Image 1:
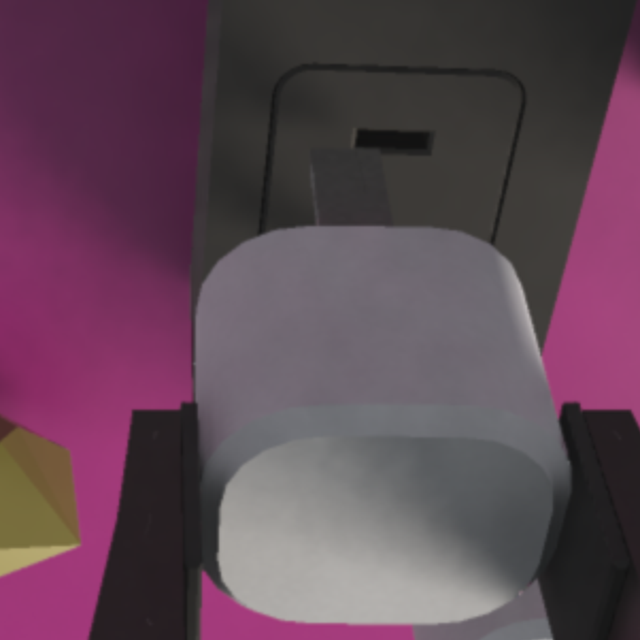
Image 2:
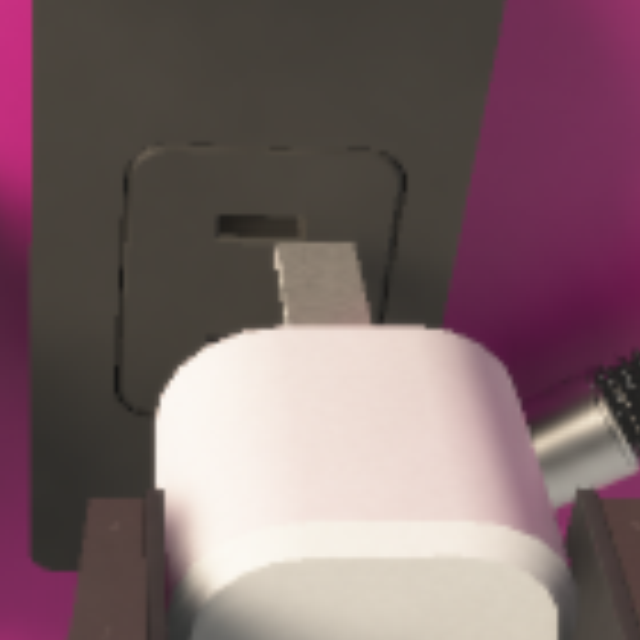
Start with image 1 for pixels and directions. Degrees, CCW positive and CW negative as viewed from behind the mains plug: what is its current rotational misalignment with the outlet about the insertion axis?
2°
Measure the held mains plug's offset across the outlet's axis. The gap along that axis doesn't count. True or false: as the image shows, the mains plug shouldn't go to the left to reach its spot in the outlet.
True
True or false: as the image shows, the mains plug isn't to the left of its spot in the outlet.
False
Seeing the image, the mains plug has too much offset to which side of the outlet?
The left
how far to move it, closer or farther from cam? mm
farther, 1.3 mm
